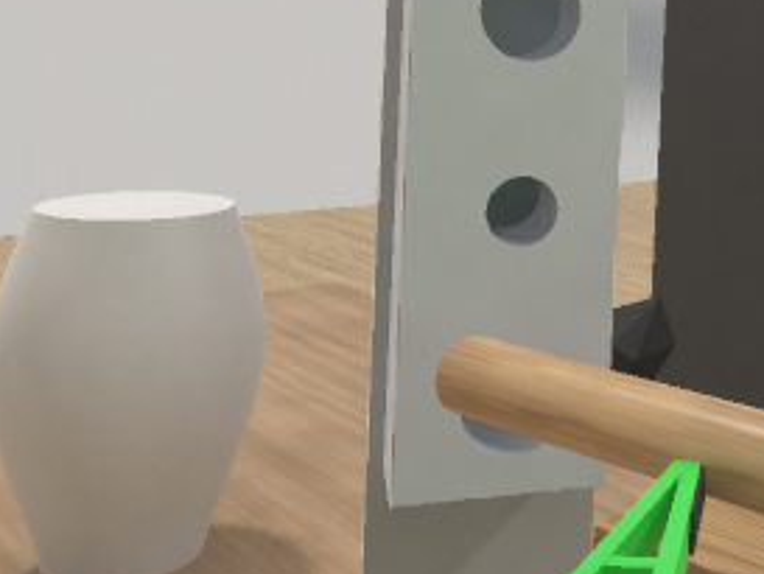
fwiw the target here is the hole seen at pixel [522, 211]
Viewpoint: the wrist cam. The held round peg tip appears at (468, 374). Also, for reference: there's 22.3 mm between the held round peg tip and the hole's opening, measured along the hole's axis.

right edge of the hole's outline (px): (557, 209)
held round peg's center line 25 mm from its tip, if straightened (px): (488, 425)
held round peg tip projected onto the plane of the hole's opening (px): (453, 337)

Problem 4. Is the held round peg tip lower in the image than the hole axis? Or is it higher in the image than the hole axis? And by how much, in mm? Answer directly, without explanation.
22.0 mm lower

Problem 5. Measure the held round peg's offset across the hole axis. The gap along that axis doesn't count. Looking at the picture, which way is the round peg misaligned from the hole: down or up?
Down

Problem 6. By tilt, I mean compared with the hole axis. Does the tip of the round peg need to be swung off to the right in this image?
Yes.

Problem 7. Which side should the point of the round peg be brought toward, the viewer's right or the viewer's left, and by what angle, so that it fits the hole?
The viewer's right, 31.2°
